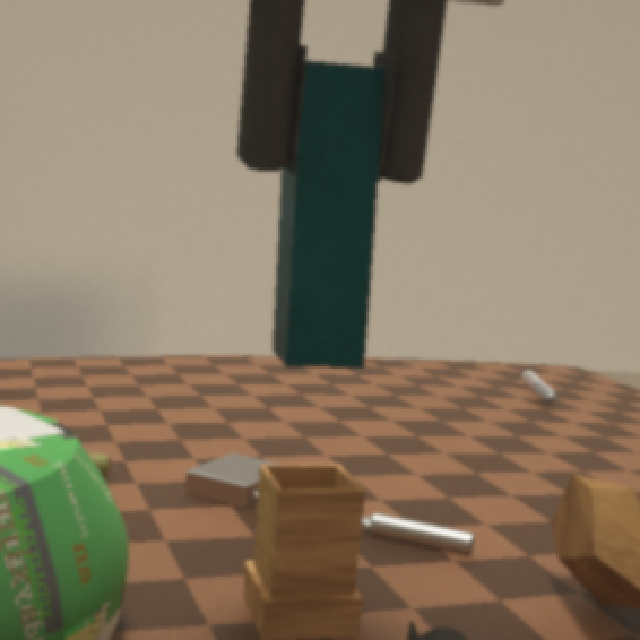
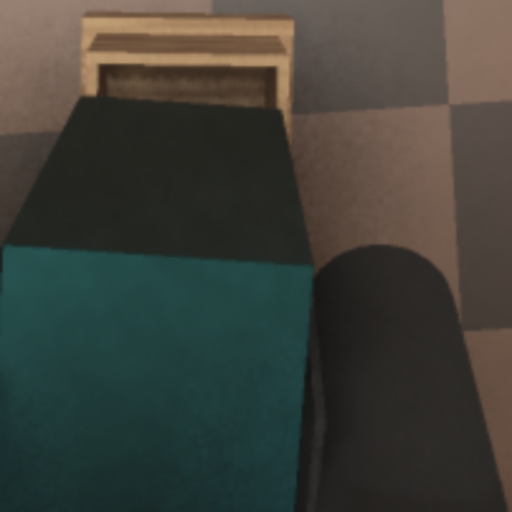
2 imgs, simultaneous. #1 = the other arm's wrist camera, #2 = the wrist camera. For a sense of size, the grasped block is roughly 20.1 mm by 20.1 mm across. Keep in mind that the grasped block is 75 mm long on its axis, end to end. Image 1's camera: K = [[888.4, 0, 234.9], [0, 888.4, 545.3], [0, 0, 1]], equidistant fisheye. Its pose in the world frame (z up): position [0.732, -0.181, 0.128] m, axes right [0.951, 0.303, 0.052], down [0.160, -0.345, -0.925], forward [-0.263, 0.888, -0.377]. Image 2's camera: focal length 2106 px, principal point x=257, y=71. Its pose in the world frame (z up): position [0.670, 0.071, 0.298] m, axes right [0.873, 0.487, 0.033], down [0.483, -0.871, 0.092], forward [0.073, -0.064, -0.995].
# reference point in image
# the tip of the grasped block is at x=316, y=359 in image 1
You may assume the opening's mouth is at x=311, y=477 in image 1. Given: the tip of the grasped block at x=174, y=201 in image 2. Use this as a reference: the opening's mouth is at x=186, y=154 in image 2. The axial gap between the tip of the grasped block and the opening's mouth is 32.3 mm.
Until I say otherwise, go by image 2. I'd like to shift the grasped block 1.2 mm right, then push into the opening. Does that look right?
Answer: No. Roll the grasped block 3° counterclockwise, as seen from its tail end. Then make that move, and slide it straight in.
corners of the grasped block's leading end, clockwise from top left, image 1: x=271, y=350, x=345, y=352, x=364, y=369, x=285, y=367
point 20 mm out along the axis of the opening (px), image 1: x=317, y=405
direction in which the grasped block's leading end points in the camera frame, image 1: [-0.04, 0.91, 0.40]
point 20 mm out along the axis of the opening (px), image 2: x=186, y=179
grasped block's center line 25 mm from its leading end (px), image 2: x=168, y=251
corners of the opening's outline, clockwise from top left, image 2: x=97, y=63, x=277, y=66, x=274, y=245, x=95, y=243
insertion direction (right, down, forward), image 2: [-0.03, -0.09, 1.00]
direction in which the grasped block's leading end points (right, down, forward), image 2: [-0.02, -0.12, 0.99]
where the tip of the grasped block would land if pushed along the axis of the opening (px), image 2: x=176, y=158
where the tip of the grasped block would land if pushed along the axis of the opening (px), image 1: x=307, y=478
